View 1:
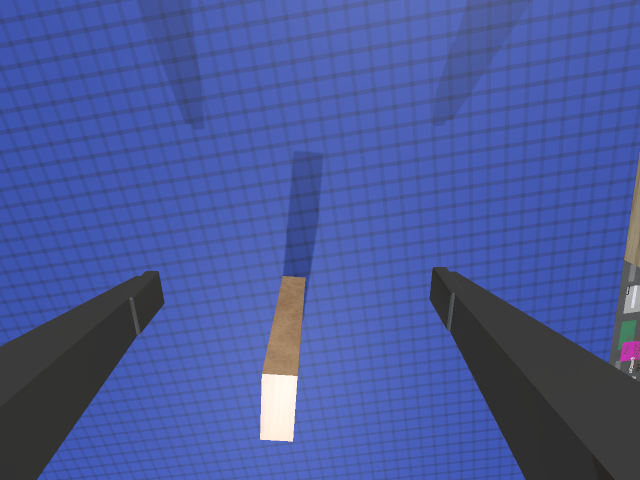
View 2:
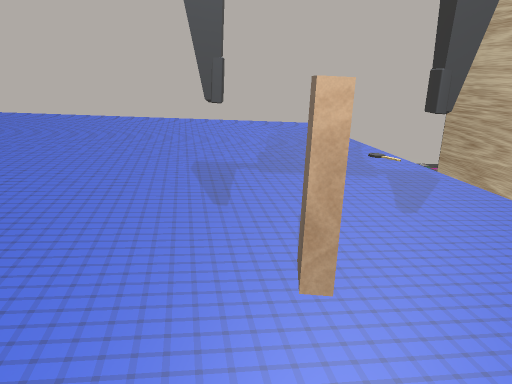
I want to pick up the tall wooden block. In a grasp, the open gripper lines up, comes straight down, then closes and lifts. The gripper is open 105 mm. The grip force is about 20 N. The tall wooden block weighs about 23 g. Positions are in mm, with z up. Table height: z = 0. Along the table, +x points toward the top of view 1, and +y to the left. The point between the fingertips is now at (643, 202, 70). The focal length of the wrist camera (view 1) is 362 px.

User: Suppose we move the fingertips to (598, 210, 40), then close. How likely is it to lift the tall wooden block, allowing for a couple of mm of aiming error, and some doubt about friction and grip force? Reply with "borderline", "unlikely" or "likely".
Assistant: likely

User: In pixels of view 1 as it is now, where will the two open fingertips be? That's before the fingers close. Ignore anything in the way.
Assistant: (183, 336) and (388, 334)

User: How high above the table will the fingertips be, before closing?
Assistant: 40 mm
